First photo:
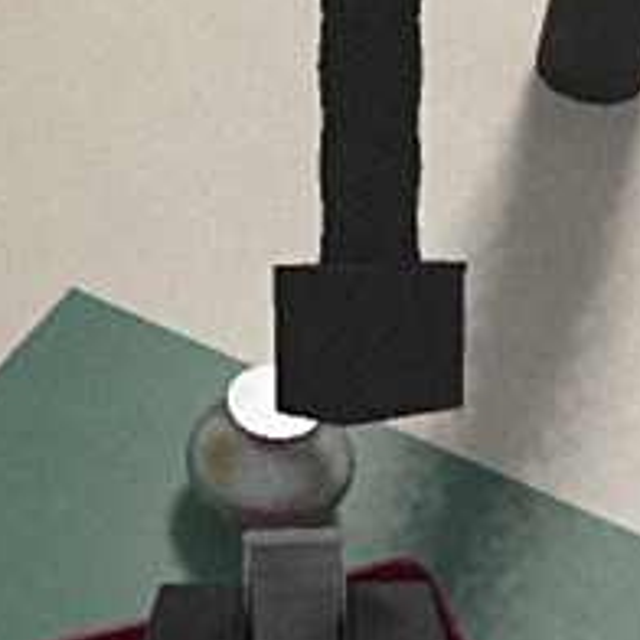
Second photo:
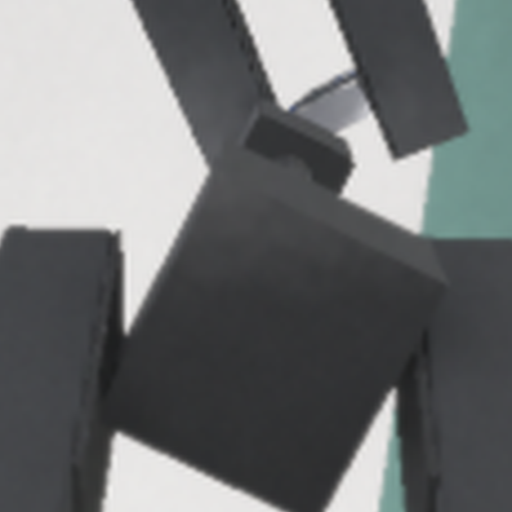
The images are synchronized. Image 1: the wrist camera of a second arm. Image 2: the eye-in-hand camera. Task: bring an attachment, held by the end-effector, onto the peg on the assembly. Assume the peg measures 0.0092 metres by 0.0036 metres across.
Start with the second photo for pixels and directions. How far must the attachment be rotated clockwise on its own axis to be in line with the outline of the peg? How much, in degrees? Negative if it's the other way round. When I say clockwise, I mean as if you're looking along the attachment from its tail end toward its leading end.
35
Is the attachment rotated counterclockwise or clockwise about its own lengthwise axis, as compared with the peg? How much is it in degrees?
Counterclockwise, 35°
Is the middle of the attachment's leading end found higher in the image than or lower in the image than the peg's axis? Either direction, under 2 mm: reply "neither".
Lower
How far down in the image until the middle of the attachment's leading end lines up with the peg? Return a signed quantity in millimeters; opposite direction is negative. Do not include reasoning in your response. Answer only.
-6.4
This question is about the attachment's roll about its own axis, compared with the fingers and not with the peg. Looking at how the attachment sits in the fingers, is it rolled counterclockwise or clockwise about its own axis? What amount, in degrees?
Clockwise, 25°
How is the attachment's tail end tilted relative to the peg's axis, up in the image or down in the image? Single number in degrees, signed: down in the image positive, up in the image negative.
5
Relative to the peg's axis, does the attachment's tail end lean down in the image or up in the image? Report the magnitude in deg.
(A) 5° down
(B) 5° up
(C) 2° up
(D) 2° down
A
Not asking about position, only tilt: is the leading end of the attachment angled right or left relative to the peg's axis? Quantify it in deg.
Left, 2°
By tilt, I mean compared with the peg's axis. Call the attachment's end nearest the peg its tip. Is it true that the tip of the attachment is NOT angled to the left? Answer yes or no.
no
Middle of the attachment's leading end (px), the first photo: (370, 411)
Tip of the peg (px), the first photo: (293, 535)
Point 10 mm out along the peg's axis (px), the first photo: (292, 430)
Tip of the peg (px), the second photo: (325, 119)
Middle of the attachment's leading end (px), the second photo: (270, 189)
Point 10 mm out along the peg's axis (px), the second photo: (323, 122)
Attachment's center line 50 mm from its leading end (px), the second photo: (269, 299)
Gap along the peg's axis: 10.6 mm
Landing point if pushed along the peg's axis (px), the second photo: (274, 182)
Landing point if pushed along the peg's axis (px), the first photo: (368, 521)
